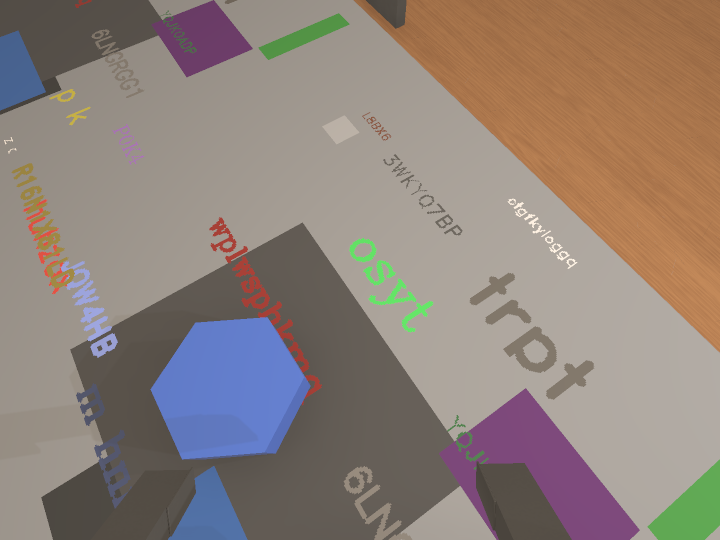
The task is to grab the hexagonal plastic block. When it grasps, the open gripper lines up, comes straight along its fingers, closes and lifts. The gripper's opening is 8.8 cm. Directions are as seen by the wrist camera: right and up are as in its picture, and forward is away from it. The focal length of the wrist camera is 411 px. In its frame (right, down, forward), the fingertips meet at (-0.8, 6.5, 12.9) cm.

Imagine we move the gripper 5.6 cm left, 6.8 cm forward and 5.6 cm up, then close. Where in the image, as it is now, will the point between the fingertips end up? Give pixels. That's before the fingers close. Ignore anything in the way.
(226, 288)

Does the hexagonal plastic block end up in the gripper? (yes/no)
no
